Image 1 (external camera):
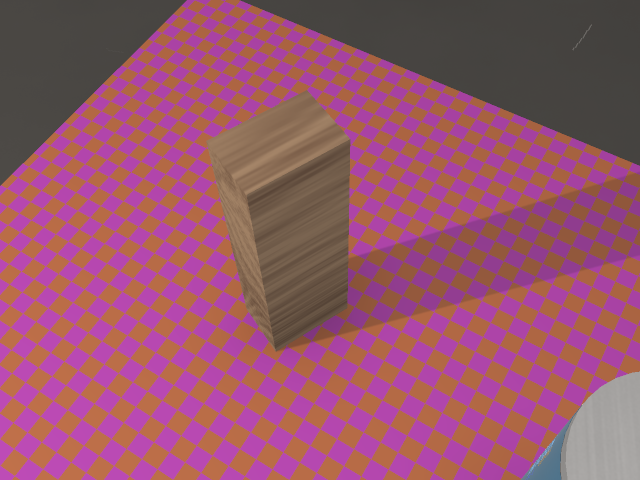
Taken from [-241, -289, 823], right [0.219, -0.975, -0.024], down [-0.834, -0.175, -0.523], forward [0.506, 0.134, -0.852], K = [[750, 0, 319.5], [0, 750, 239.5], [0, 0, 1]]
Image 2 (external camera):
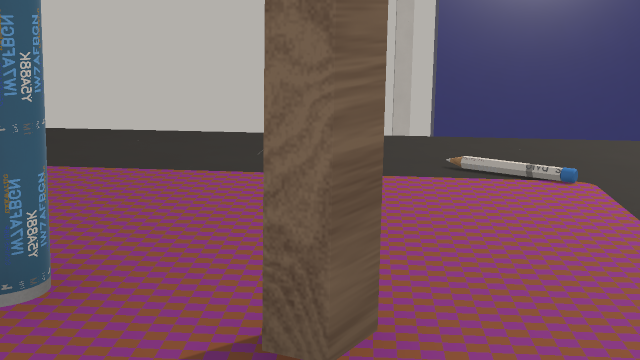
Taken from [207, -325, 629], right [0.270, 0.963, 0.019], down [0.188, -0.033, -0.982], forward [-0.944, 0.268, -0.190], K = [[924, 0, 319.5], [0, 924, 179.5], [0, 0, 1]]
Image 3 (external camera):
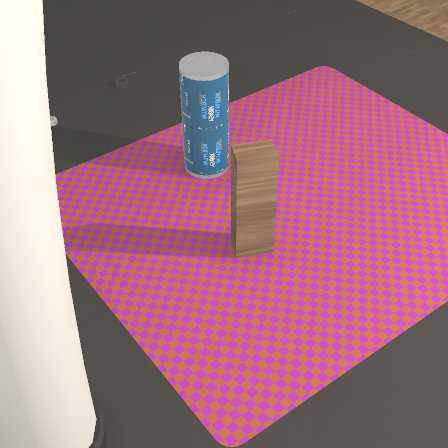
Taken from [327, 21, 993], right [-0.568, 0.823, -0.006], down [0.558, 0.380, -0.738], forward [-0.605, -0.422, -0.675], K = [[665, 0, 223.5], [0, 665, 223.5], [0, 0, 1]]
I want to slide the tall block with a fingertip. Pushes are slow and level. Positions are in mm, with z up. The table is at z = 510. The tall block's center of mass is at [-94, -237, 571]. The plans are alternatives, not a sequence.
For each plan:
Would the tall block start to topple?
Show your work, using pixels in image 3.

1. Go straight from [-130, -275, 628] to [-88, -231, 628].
Center of mass: [253, 201]
Path: [242, 123] to [256, 159]
The push is 118 mm up, and the edge of the base is 13 mm past the center of mass.
Tipping takes table friction over about 0.1, and most tables have more.
Answer: Yes.

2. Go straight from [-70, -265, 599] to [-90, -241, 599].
Center of mass: [253, 201]
Path: [215, 183] to [248, 180]
The push is 89 mm up, and the edge of the base is 20 mm past the center of mass.
Tipping takes table friction over about 0.2, and most tables have more.
Answer: Yes.
